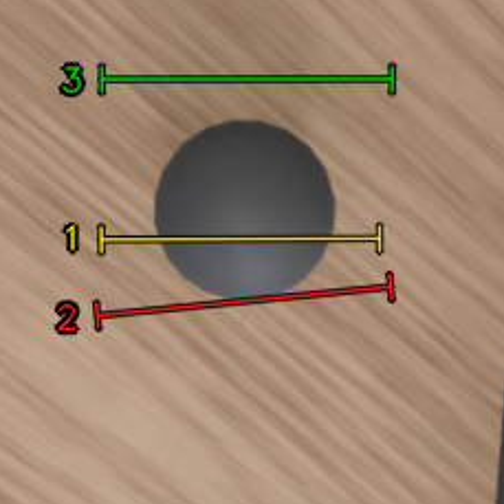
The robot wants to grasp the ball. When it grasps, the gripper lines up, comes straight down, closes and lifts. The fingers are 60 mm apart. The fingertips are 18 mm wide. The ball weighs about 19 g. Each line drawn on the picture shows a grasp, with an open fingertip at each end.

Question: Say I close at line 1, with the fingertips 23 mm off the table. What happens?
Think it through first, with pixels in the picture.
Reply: Open fingertips: (101, 239) and (379, 238)
Way in: clear.
The fingers overlap it by 16 mm from their tips.
Width at the pads: 37 mm
Once gripped, the pads press on it about 10° from head-on.
Weight: about 19 g
Center of mass: (245, 210), 5 mm horizontally from the middle of where it's gripped
The pads can hold that.
Answer: It's held firmly, and lifts cleanly.
